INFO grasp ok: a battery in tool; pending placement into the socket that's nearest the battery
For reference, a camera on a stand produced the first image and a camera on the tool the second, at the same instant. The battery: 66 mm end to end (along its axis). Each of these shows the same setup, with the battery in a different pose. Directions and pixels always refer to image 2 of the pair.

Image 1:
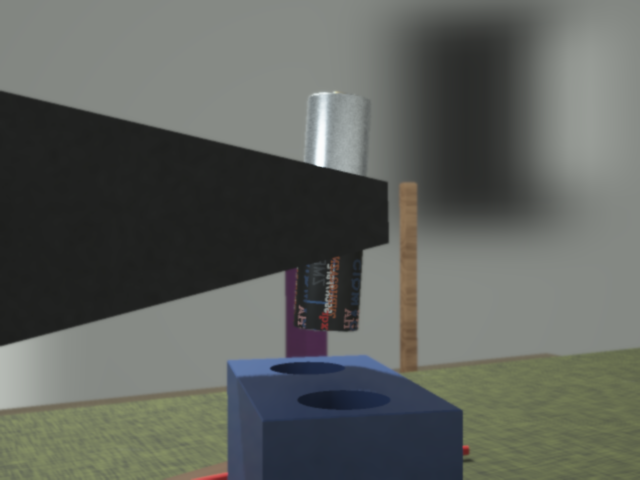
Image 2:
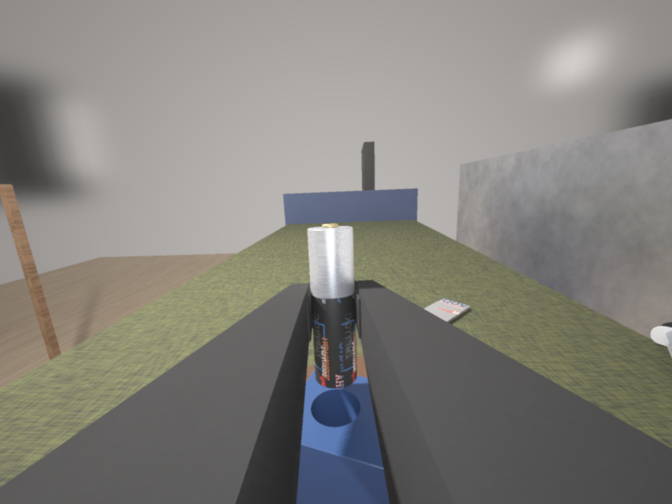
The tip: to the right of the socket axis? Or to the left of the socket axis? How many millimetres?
0.9 mm right
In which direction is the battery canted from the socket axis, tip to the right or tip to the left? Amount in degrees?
0 degrees
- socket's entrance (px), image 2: (335, 406)
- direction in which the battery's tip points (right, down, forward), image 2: [0.04, 0.99, 0.15]

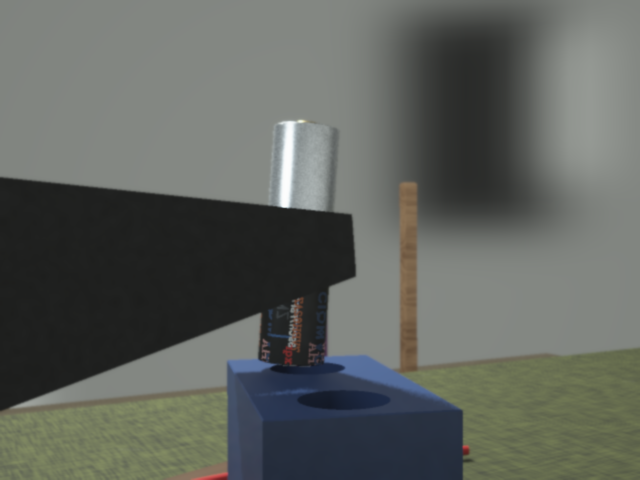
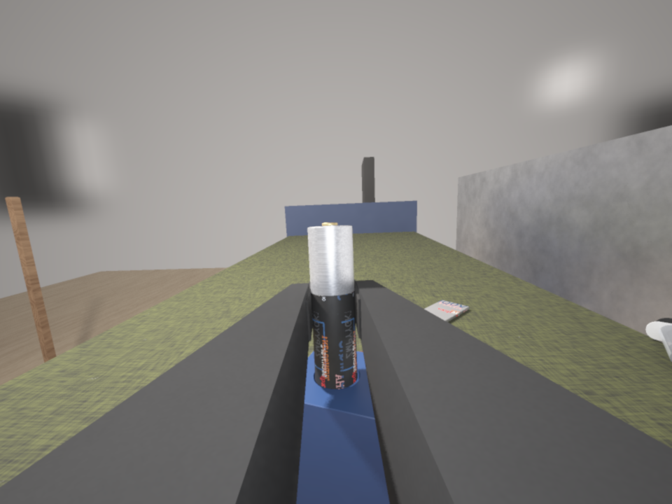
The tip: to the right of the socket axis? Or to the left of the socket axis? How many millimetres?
0.3 mm left
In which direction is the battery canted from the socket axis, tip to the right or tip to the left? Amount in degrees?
0 degrees
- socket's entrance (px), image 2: (336, 374)
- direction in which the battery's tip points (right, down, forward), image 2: [0.04, 1.00, 0.09]

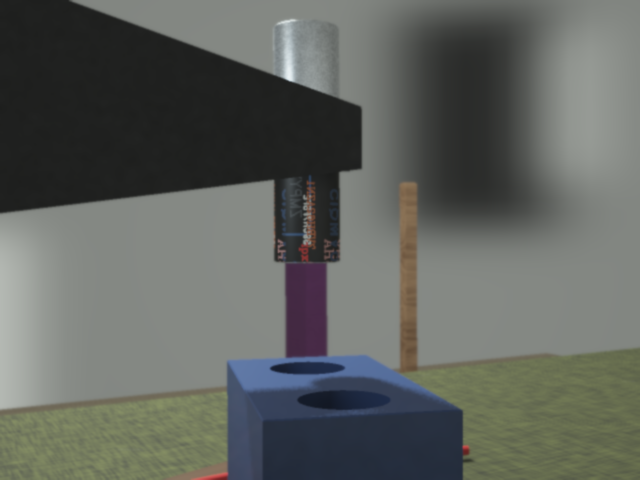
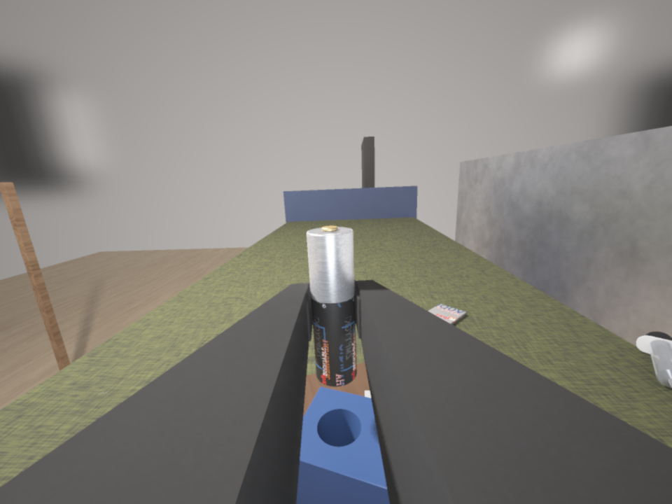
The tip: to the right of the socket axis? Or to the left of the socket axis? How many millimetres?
0.0 mm
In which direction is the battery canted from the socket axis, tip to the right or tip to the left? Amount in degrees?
0 degrees
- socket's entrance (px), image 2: (339, 426)
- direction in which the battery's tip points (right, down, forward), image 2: [0.04, 0.97, 0.25]

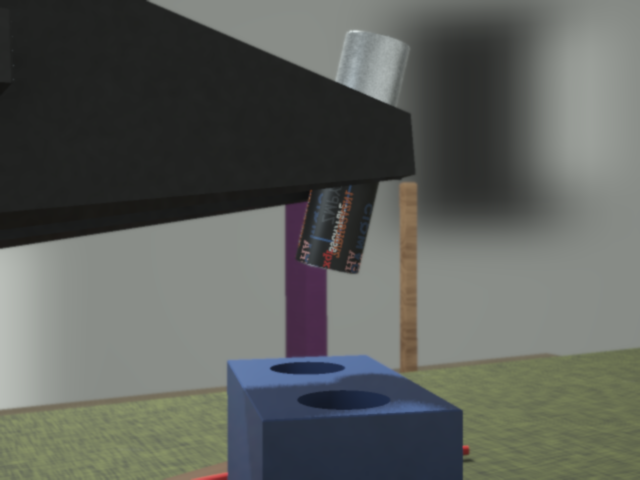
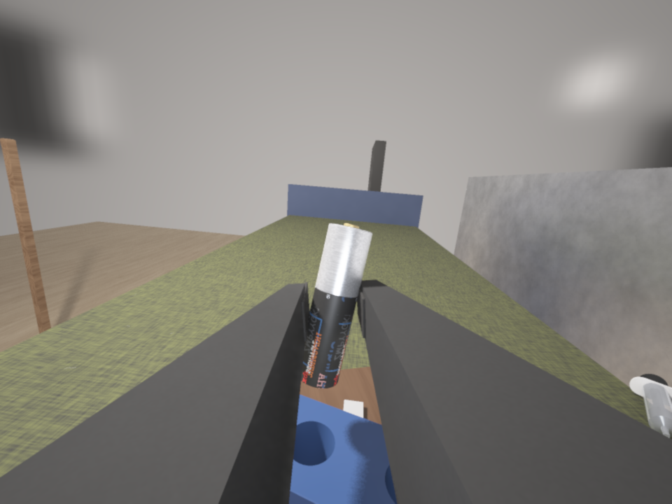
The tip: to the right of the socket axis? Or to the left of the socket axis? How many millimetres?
0.6 mm right
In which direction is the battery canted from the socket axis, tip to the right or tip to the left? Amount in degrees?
8 degrees left
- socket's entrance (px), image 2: (310, 441)
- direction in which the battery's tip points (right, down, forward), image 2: [-0.22, 0.97, 0.07]
